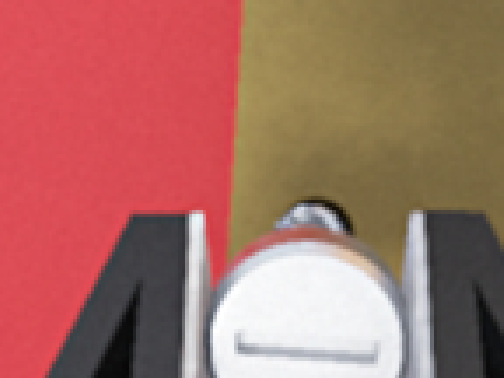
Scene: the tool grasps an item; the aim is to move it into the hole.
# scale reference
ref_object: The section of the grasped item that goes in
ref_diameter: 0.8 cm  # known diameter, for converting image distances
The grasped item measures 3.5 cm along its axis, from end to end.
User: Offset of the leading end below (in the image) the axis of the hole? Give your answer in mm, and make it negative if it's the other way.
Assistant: -4.3
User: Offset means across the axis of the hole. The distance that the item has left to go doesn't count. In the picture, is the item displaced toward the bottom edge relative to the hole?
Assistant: No
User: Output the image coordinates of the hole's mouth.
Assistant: [316, 235]
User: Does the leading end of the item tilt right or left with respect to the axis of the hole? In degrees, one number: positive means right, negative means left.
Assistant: 1
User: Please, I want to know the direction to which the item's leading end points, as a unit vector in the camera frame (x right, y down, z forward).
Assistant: [0.04, -0.23, 0.97]
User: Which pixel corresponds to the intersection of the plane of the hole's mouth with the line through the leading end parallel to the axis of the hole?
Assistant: [309, 200]
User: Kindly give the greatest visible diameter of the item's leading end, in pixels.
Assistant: 77 px
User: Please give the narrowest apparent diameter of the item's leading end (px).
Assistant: 75 px
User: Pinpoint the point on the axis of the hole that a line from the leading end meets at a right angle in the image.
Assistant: [319, 286]
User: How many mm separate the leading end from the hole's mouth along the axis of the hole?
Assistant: Can't tell exactly from nearly end-on: about 20 to 36 mm. A side view would help.
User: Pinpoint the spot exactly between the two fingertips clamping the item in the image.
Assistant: [307, 272]
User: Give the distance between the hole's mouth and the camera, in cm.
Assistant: 15.1 cm
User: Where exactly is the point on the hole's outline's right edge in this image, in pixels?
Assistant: [354, 235]
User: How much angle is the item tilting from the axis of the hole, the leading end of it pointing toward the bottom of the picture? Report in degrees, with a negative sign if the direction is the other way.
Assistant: -1
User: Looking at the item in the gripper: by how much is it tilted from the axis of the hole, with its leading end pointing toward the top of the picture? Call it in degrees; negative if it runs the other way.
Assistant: 1
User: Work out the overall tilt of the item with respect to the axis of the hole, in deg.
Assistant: 1 degree
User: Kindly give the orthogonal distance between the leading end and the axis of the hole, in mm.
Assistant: 4.4 mm
